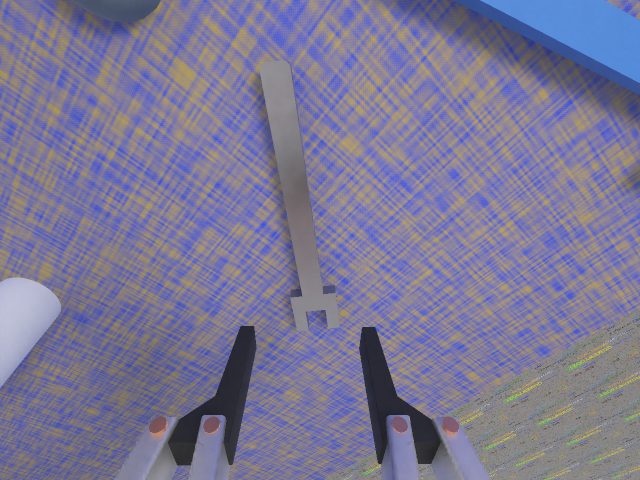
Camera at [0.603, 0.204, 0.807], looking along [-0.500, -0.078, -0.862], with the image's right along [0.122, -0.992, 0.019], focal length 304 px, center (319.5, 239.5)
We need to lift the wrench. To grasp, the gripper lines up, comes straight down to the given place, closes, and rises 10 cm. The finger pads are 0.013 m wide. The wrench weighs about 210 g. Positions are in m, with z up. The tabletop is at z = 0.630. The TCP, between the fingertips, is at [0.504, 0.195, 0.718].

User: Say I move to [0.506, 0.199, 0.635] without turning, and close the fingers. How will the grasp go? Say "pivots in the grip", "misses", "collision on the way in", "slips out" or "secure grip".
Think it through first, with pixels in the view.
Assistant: Open fingertips: [271, 234] and [339, 235]
Their height above the table: 0.005 m
Way in: clear.
The fingers overlap it by 0.004 m from their tips.
Width at the pads: 0.016 m
Once gripped, the pads press on it about 5° from head-on.
Weight: about 210 g
Center of mass: [303, 235], 0.001 m horizontally from the middle of where it's gripped
The pads can hold that.
Answer: secure grip
